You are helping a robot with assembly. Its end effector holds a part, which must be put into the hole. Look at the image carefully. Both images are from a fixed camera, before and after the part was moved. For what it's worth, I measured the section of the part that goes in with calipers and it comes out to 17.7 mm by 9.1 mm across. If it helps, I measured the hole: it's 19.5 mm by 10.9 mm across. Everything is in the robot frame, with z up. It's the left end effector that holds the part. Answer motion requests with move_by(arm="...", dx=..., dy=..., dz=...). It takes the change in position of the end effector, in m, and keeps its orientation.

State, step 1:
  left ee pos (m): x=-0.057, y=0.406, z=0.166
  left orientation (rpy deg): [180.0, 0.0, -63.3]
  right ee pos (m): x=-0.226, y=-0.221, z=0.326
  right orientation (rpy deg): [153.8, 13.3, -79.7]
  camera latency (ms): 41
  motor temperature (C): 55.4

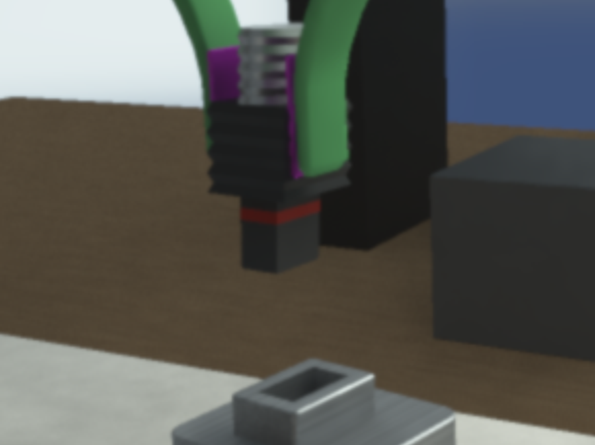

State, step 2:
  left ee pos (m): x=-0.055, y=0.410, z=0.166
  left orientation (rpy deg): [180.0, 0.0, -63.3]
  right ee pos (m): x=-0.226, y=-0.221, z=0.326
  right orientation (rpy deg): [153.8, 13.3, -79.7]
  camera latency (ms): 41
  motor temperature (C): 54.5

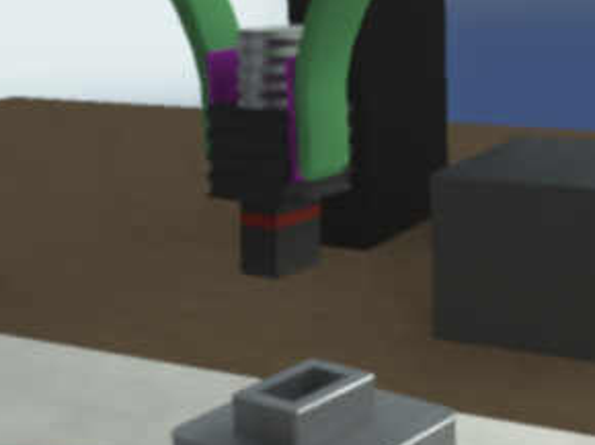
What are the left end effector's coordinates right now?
x=-0.055, y=0.410, z=0.166
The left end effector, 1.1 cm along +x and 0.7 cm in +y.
move_by(arm="left", dx=0.011, dy=0.007, dz=0.000)
